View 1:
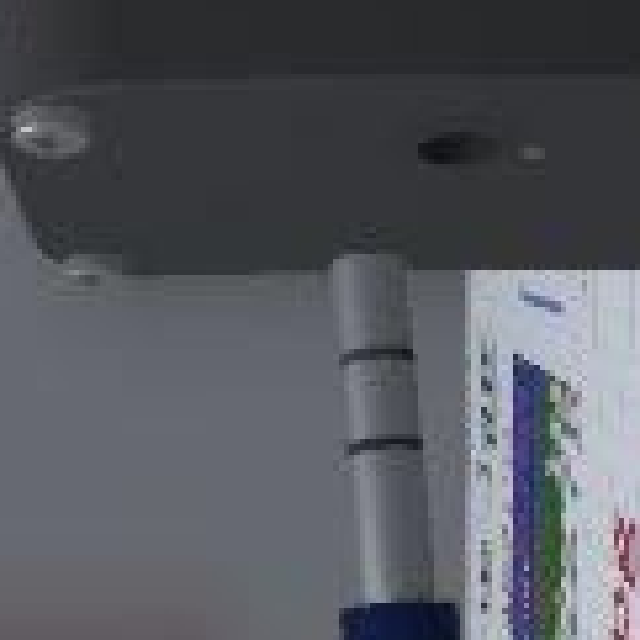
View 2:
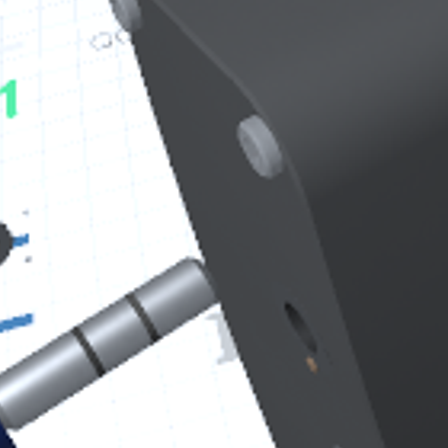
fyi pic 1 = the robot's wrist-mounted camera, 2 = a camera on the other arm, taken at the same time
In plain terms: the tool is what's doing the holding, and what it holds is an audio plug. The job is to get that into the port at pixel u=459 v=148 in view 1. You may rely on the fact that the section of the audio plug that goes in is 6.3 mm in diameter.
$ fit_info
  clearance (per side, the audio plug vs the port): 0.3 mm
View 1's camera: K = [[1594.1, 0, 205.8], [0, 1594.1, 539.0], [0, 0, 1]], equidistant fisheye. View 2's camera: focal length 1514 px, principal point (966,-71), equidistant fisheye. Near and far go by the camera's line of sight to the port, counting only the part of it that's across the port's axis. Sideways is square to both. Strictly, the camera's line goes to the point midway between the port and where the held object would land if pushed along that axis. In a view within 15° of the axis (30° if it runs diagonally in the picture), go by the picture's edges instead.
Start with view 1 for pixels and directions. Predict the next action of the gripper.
Tilt the audio plug's back end 3° left, pivoting on its tip. Move the audio plug 8.3 mm right and 6.3 mm towards the camera. Then slide it straight in.
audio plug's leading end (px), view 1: (365,254)
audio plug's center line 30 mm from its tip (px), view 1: (398,607)
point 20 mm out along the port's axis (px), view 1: (474,384)
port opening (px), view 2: (301,327)
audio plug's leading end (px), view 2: (208,276)
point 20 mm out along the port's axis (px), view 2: (159,413)
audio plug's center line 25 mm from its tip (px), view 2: (30,388)
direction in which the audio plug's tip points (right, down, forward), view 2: [0.63, -0.42, 0.65]
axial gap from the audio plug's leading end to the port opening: 6.7 mm
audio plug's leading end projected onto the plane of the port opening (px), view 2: (255,249)
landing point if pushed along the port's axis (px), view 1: (361,181)
